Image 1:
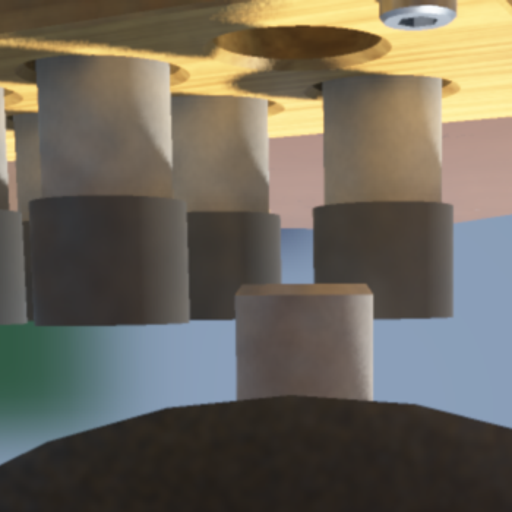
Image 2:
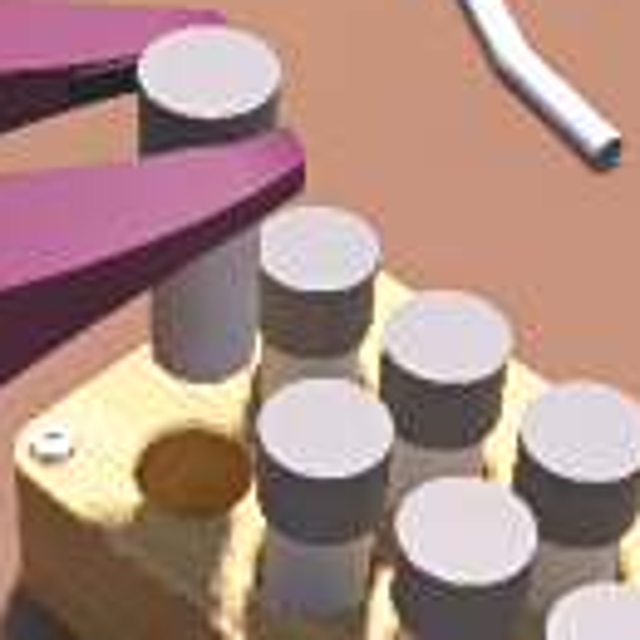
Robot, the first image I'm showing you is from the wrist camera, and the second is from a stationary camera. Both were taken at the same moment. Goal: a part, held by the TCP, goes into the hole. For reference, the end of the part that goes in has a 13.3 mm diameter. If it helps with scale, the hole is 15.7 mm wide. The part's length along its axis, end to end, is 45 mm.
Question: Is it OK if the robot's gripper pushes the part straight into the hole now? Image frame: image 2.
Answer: Yes. It's lined up and straight, so guide it straight in.
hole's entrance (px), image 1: (297, 50)
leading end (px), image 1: (303, 284)
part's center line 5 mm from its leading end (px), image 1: (304, 336)
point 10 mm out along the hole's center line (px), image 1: (299, 160)
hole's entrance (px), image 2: (193, 468)
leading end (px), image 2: (202, 350)
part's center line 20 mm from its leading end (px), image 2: (205, 233)
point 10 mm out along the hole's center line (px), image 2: (194, 416)
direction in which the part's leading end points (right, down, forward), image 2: [0.00, 0.72, 0.69]
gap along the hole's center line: 21.6 mm
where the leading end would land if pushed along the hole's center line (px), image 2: (199, 465)
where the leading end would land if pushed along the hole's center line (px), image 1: (300, 52)
